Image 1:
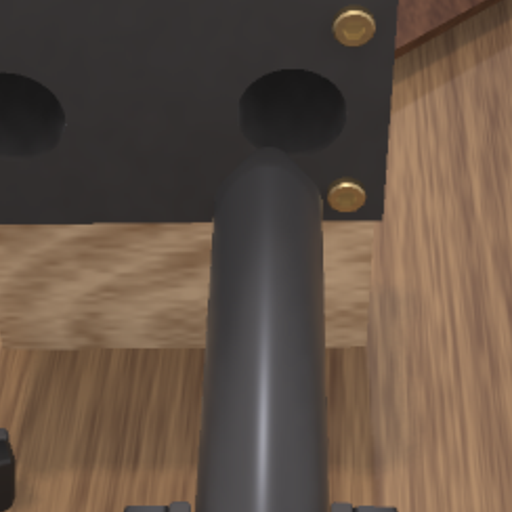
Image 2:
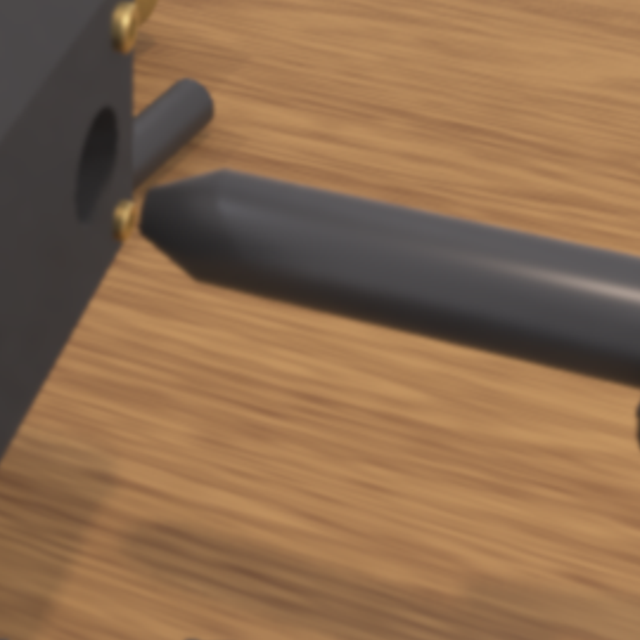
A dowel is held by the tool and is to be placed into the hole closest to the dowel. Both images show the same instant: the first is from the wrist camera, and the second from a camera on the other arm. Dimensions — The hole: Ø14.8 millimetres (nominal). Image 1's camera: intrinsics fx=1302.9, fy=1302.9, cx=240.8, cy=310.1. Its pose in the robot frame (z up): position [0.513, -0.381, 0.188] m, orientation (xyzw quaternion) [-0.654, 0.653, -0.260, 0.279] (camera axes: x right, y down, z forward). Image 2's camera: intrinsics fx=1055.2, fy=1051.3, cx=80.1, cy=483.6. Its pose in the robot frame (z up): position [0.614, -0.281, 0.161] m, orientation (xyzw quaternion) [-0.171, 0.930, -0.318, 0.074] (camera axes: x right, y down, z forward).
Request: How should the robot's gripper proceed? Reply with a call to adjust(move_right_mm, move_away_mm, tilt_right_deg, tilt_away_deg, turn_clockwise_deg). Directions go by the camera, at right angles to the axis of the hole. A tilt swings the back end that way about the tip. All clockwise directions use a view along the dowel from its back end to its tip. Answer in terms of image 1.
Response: adjust(3.2, -2.4, 1, 0, 0)
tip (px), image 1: [268, 164]
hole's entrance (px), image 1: [291, 114]
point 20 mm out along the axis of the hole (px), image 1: [294, 212]
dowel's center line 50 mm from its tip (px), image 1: [263, 465]
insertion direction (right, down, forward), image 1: [0.01, -0.71, 0.70]
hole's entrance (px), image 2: [97, 167]
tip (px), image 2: [146, 211]
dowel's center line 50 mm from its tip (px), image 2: [578, 309]
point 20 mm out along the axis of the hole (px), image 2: [255, 200]
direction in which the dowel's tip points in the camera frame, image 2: [-0.92, -0.28, 0.26]
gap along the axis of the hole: 7.5 mm
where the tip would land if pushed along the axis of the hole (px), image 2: [88, 199]
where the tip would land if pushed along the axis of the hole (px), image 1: [268, 129]
